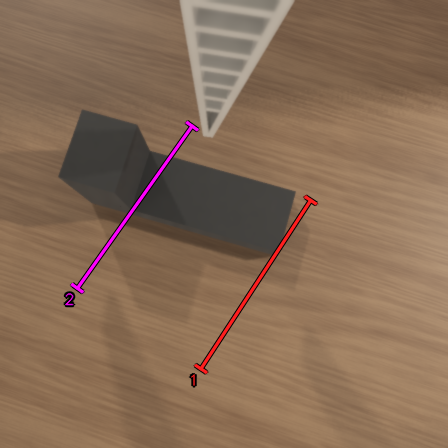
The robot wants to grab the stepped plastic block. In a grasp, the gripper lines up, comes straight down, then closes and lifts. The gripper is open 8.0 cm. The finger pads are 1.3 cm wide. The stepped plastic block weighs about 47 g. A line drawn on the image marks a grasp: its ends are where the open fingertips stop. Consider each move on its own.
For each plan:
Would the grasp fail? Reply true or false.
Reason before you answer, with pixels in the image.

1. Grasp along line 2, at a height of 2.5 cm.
Open fingertips: (77, 288) and (192, 126)
Way in: clear.
The fingers overlap it by 2.1 cm from their tips.
They only catch its edge, so the first finger pushes it aside.
Answer: true

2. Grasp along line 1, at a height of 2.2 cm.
Open fingertips: (200, 368) and (310, 200)
Way in: clear.
Between the pads: nothing. They close 0.7 cm short of it.
Answer: true
